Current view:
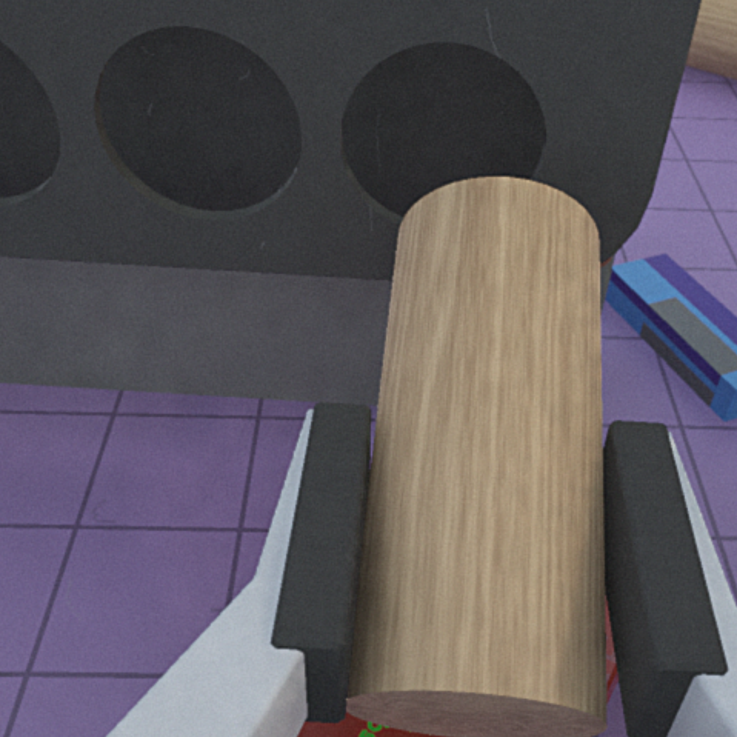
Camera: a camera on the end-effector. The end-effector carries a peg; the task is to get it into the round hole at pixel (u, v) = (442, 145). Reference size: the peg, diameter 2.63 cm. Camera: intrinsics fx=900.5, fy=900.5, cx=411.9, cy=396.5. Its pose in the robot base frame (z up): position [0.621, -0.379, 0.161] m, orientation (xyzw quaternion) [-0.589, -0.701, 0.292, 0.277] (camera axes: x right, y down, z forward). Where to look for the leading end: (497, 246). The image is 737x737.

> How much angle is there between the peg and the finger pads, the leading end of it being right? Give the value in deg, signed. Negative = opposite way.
2

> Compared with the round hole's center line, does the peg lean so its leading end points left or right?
Right

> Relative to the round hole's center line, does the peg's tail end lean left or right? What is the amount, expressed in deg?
Left, 4°

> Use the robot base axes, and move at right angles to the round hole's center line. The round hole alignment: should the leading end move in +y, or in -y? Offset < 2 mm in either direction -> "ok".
-y

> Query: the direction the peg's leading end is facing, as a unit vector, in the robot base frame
[-0.94, -0.07, 0.32]

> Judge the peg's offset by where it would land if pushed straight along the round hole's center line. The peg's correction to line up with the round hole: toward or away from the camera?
Toward

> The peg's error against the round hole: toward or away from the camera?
Away

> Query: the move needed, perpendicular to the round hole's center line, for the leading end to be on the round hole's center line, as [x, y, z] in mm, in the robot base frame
[0.9, -7.9, 8.3]

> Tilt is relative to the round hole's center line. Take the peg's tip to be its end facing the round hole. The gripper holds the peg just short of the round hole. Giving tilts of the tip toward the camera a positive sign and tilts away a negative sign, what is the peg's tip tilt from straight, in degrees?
+18°

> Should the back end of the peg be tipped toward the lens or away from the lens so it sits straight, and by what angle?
Toward the lens, 18°

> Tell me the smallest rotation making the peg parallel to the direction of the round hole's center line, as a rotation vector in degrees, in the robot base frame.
[2, -19, 2]
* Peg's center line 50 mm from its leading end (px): (477, 623)
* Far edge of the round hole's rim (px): (445, 233)
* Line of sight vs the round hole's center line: 27°
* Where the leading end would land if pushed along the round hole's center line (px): (495, 203)
